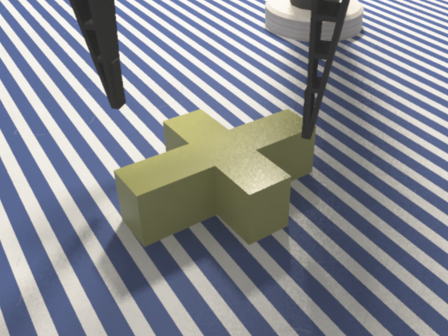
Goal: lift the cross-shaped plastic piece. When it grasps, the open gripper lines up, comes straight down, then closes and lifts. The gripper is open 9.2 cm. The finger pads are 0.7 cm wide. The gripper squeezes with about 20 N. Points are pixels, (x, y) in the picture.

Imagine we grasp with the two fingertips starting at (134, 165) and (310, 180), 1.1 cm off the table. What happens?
It's held firmly, and lifts cleanly.
